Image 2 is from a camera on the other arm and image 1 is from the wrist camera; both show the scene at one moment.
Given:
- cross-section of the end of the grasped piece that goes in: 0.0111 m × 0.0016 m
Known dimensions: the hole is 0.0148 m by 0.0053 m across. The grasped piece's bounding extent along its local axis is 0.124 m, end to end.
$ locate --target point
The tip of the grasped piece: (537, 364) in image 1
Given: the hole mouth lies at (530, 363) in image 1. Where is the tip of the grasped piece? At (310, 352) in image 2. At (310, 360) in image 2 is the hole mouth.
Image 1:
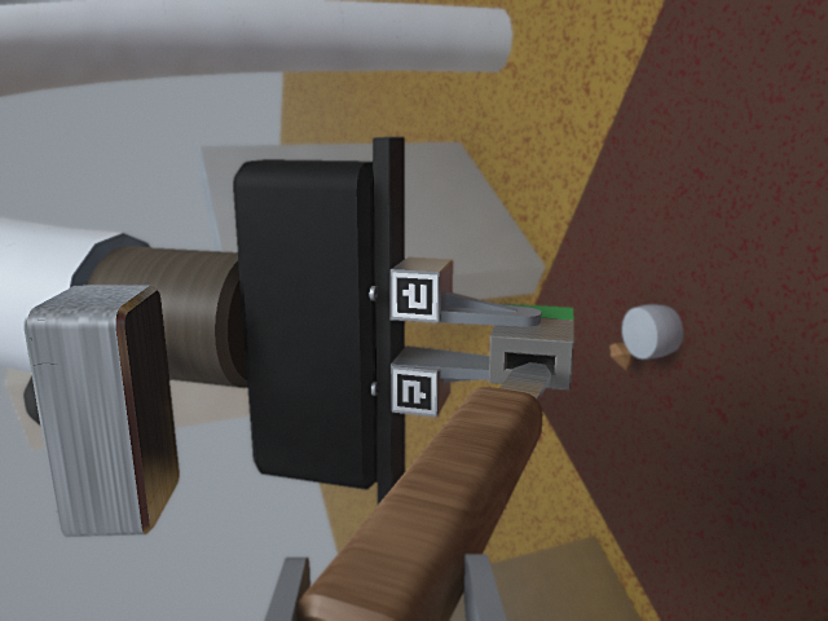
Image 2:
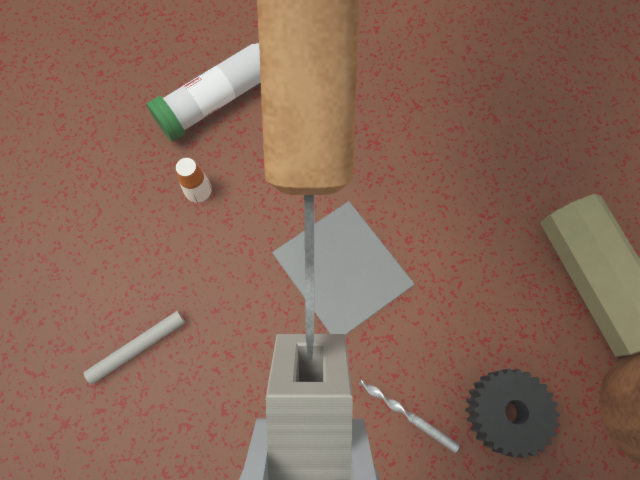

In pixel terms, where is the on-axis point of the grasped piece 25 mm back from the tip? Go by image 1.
(518, 394)

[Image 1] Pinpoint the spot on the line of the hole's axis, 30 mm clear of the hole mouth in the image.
(523, 402)

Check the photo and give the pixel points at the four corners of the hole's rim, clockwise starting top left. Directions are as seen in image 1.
(506, 353), (555, 357), (554, 373), (505, 369)

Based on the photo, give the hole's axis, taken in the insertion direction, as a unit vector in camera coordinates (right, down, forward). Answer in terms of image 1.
[0.23, -0.27, 0.94]

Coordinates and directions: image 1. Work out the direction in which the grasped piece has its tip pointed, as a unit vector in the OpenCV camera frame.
[0.39, -0.26, 0.89]

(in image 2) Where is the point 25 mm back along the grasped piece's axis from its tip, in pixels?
(309, 244)

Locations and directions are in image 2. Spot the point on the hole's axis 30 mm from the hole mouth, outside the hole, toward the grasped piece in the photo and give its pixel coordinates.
(309, 217)

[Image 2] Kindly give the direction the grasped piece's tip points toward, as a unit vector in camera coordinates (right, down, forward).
[0.00, 0.90, 0.43]

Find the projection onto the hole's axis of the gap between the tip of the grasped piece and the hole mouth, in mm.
0.5

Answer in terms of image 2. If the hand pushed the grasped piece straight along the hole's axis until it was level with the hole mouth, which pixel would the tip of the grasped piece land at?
(310, 355)

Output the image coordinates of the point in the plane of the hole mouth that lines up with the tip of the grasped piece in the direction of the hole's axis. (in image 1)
(538, 363)

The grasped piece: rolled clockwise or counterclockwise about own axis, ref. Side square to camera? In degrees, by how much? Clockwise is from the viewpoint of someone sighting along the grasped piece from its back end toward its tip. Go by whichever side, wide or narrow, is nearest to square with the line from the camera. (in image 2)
1° clockwise

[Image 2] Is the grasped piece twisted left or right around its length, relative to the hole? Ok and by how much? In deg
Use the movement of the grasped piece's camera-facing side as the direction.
0°

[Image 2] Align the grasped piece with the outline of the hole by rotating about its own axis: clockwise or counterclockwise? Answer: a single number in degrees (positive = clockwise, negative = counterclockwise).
0

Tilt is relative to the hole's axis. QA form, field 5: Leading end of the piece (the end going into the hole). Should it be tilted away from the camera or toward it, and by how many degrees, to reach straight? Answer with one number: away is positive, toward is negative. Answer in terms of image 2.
-10°

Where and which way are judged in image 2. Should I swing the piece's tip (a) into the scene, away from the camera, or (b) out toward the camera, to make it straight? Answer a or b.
b

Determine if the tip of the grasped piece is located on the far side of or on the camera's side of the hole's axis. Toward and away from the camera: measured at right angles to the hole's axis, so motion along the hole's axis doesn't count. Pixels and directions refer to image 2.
far side

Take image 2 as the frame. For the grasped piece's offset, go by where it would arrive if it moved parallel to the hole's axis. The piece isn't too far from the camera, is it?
Yes, it is.

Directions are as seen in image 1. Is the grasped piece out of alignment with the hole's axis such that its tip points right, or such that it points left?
right

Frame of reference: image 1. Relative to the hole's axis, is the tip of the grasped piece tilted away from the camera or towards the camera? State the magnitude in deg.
1° towards
